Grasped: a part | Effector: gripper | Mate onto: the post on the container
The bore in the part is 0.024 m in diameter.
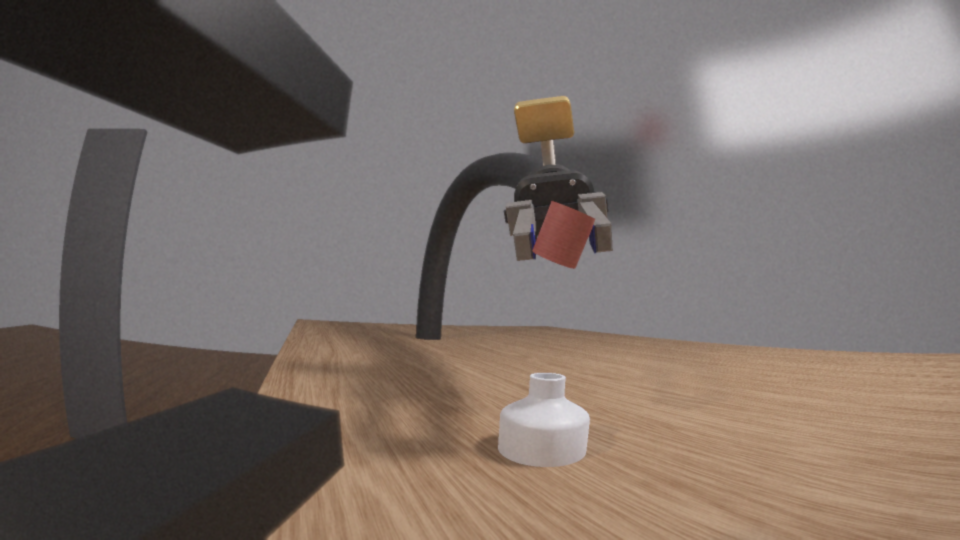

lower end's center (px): [554, 259]
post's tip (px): [547, 376]
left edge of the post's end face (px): [530, 375]
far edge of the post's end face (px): [548, 372]
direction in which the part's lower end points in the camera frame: [-0.35, 0.91, 0.21]
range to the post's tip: 23.5 cm
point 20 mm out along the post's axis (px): [549, 344]
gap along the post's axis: 71.3 mm
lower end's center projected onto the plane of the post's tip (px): [548, 378]
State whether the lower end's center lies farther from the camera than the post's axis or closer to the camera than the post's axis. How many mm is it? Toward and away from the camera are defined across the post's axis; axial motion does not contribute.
Hard to tell from this view: probably between 13.0 mm closer and 1.0 mm farther. I'd look again from closer, or from another side.
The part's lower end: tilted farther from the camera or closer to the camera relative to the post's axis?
farther
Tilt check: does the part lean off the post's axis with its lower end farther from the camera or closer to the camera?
farther
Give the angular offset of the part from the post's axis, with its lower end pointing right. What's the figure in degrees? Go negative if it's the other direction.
-21
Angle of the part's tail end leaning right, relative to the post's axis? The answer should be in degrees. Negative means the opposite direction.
21
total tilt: 25°
